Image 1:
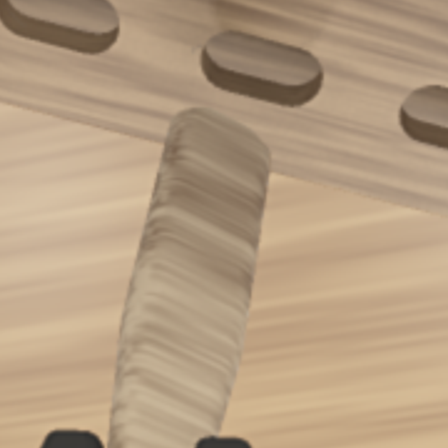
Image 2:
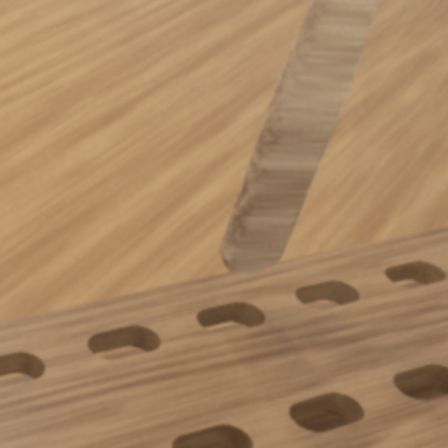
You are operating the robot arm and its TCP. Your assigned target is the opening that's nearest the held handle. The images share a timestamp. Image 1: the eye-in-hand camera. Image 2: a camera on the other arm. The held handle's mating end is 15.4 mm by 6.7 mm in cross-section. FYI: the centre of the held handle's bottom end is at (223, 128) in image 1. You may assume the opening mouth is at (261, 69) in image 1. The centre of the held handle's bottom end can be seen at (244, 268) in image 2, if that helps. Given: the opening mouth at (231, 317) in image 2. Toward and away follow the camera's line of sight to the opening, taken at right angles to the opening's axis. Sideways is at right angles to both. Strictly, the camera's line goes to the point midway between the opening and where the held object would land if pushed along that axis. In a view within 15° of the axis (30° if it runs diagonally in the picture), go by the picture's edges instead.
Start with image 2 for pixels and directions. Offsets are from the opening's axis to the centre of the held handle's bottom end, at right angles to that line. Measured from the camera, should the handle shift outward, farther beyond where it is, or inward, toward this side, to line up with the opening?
Inward
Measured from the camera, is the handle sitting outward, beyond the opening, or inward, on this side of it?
Outward
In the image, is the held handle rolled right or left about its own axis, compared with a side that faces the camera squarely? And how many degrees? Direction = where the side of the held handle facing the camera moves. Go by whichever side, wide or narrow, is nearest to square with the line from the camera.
35 deg right
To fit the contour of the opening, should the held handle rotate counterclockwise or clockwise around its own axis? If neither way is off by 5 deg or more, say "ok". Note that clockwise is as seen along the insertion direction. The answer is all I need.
counterclockwise
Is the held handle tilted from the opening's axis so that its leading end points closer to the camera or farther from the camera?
closer
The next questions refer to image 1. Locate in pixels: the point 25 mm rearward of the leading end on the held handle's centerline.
(202, 235)
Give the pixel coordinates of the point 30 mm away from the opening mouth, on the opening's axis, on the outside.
(247, 185)
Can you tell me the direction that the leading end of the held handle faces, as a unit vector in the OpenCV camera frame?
[0.12, -0.75, 0.65]
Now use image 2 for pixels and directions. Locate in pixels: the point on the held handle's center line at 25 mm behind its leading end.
(281, 169)
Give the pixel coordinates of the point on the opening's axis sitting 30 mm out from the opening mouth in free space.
(275, 206)
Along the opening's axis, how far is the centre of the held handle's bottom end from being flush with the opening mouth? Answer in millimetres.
10 mm
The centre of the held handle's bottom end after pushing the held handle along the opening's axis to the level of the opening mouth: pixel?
(231, 302)
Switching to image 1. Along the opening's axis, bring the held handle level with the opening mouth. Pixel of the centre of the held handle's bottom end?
(229, 92)
